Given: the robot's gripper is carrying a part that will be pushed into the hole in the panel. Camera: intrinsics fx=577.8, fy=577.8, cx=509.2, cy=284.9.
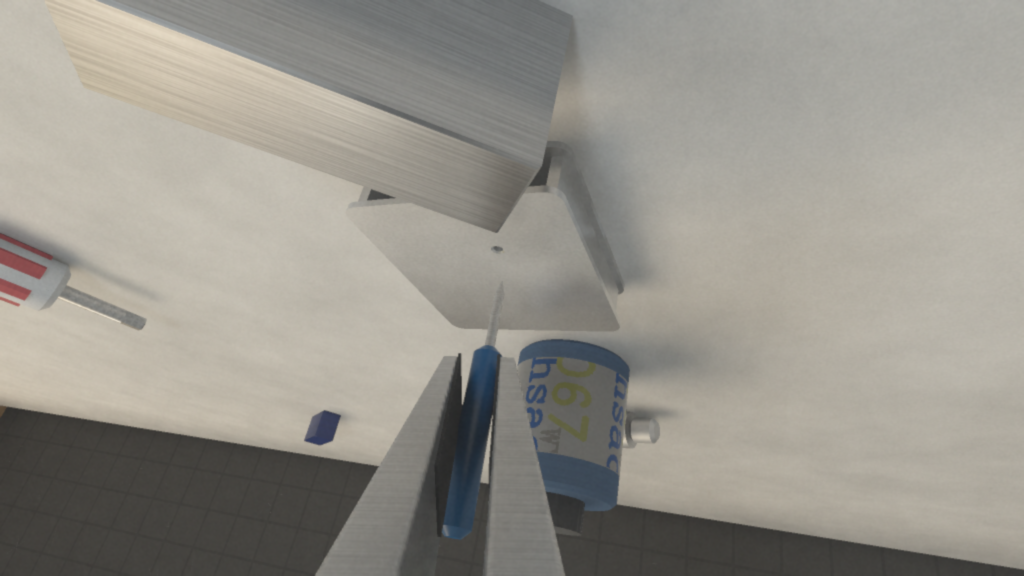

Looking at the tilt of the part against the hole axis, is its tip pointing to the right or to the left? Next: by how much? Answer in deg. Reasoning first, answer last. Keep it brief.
Tip at (502, 281)
50 mm back along its center line: (466, 468)
If it were straight, that would be at (460, 468)
The difference has a component of 5.5 px to the right
At about 4.36 px/mm, that's 5.5 / 4.36 = 1.3 mm
Its tail end leans asin(1.3 / 50) = 1° that way, so its tip points to the left
So: left, 1 deg
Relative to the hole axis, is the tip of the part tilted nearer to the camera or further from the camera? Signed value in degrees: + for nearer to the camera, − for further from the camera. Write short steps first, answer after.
Tip at (502, 281)
50 mm back along its center line: (466, 468)
If it were straight, that would be at (460, 468)
The difference has a component of 1.2 px nearer to the camera
At about 0.74 px/mm, that's 1.2 / 0.74 = 1.6 mm
Its tail end leans asin(1.6 / 50) = 2° that way, so its tip points further from the camera
So: -2
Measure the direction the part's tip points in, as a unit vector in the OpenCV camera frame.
[0.16, -0.86, 0.49]
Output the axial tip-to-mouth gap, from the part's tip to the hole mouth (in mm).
9.4 mm
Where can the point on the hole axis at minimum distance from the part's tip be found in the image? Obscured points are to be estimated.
(490, 279)
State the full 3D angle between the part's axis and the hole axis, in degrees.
2 deg
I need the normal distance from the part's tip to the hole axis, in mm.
3.1 mm
